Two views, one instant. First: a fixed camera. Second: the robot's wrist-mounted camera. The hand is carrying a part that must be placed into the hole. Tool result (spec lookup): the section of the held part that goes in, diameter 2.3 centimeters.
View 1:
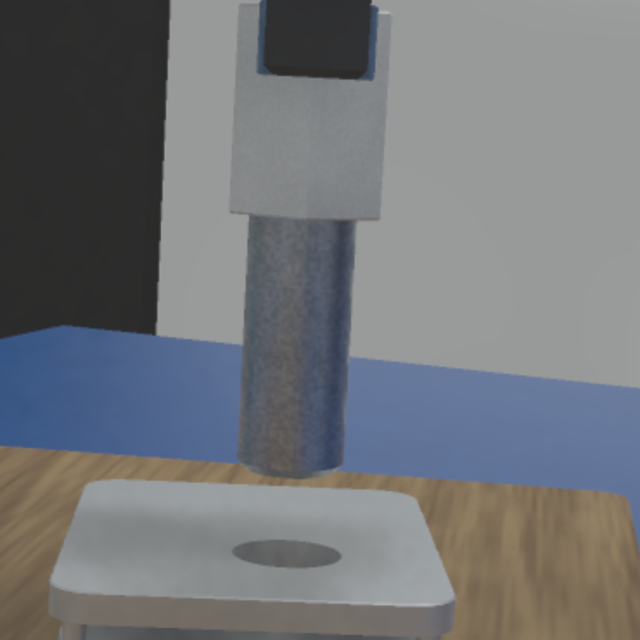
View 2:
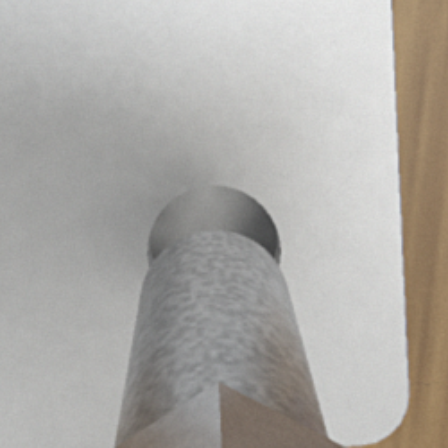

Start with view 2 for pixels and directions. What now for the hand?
It's lined up and straight, so slide it straight in.

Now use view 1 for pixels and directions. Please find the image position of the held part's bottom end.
[289, 469]

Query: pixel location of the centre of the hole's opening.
[286, 553]

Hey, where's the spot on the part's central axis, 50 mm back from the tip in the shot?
[301, 238]

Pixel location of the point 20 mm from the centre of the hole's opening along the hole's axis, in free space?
[291, 463]

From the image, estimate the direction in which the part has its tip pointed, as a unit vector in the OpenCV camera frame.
[-0.06, 0.99, 0.13]

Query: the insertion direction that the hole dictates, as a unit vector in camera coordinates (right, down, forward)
[-0.06, 0.99, 0.13]

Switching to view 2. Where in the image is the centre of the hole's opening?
[214, 252]

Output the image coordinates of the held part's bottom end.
[214, 299]

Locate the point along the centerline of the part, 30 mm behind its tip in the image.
[219, 414]

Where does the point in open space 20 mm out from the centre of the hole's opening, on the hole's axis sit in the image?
[216, 302]

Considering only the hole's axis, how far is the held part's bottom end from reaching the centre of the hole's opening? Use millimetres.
19 mm

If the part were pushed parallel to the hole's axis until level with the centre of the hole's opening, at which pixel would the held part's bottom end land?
[212, 252]

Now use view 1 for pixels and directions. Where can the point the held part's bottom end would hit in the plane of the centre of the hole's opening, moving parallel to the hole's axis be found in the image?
[285, 553]
